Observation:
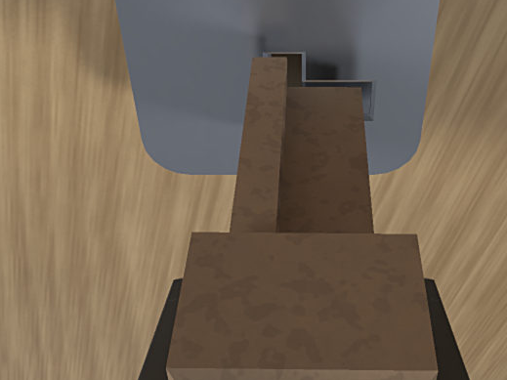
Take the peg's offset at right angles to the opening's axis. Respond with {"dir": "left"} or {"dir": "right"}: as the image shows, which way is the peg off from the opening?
{"dir": "left"}
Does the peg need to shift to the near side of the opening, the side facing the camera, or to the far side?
far
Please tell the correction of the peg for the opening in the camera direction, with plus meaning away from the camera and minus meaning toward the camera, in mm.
+4.2 mm
